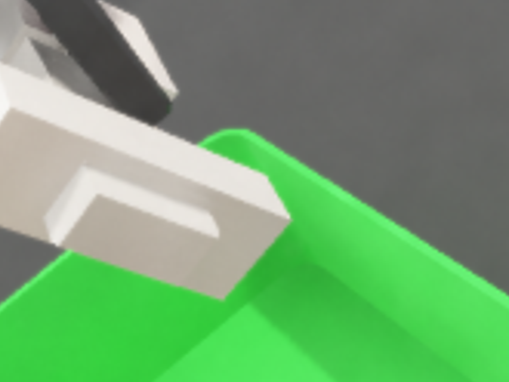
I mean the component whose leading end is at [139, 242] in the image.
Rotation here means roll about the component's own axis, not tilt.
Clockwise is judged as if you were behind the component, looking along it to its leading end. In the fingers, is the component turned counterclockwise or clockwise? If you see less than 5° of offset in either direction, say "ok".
Clockwise

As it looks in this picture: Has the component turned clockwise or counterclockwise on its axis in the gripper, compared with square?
Counterclockwise

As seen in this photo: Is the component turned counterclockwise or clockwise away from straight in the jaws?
Counterclockwise

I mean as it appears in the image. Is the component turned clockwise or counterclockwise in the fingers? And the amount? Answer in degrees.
Counterclockwise, 16°
